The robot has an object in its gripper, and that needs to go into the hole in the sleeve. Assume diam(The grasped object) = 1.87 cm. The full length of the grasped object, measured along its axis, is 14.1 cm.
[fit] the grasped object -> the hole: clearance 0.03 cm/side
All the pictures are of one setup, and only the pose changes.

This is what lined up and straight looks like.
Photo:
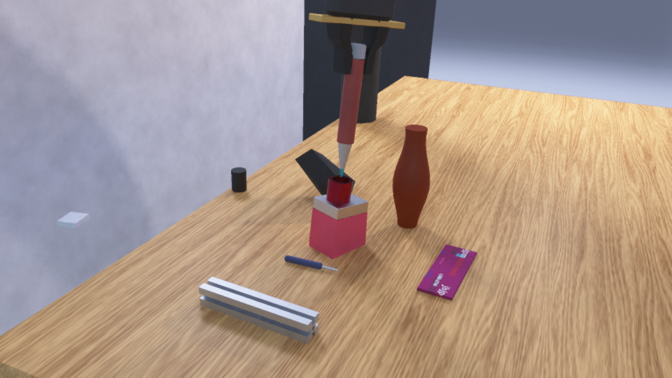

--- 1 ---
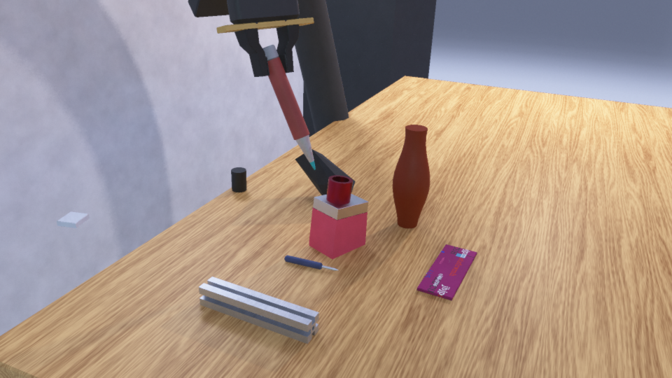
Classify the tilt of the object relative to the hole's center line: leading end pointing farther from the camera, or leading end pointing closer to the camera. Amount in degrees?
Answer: Closer, 6°
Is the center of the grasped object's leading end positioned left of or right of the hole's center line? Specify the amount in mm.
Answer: Left, 29.4 mm
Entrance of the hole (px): [340, 179]
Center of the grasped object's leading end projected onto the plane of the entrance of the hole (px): [314, 172]
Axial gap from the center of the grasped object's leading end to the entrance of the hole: 3.0 mm

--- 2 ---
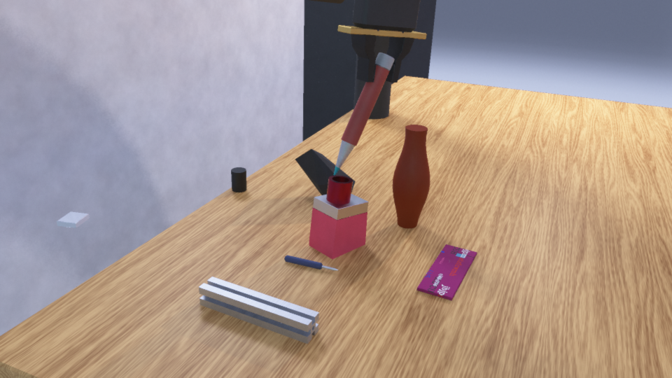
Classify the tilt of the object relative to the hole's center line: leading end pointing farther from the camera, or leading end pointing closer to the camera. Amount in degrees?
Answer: Closer, 12°
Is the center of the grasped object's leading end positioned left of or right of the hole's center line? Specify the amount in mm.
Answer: Left, 7.6 mm
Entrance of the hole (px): [340, 179]
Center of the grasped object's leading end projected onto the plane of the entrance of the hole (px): [334, 175]
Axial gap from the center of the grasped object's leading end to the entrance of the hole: 0.5 mm
